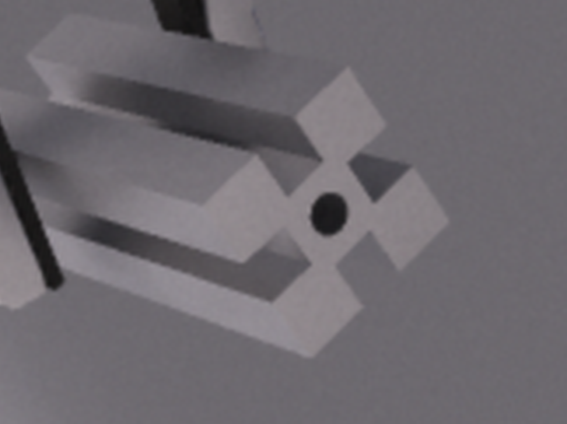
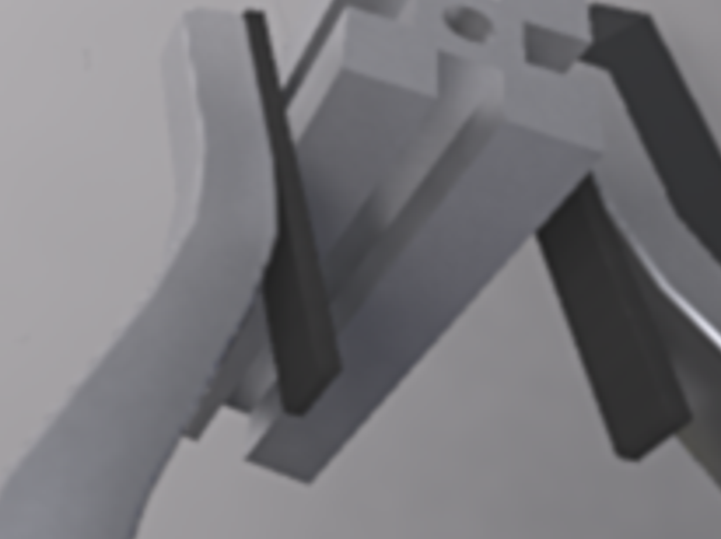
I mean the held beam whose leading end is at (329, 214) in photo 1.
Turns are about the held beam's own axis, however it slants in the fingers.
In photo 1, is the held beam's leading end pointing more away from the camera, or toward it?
Toward
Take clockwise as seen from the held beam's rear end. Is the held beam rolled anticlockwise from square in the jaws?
No
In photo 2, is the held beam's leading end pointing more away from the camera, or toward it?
Away
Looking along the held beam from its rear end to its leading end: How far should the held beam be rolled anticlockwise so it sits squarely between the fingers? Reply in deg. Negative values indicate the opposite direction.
15
